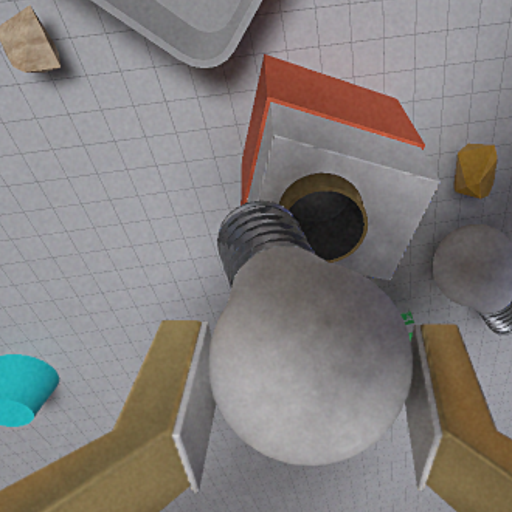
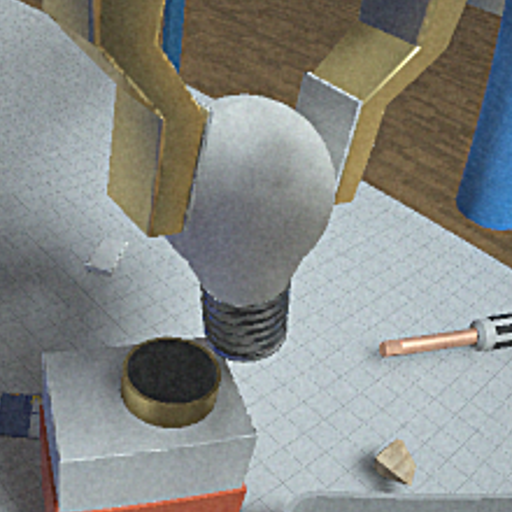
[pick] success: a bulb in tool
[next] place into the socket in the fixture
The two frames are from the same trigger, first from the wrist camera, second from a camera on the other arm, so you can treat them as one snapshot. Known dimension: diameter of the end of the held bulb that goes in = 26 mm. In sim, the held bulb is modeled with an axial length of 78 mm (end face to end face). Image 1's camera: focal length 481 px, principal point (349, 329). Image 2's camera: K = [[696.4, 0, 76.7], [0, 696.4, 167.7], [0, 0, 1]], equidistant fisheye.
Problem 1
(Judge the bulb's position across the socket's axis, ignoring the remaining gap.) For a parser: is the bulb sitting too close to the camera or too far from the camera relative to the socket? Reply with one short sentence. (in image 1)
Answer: It is too close to the camera.

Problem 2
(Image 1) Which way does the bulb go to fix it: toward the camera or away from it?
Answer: Away from the camera, 6.7 mm.

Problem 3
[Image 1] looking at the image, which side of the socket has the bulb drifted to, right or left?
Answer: left

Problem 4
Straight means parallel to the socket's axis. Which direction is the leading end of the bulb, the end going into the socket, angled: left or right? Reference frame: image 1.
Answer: left
